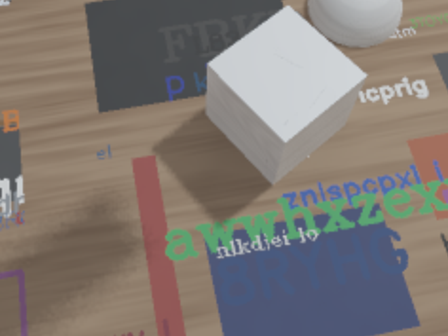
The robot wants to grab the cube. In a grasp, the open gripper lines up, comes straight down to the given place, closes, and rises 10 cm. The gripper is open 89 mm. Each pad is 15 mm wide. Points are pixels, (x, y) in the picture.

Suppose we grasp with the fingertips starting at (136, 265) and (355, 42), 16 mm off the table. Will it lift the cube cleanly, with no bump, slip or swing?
Yes
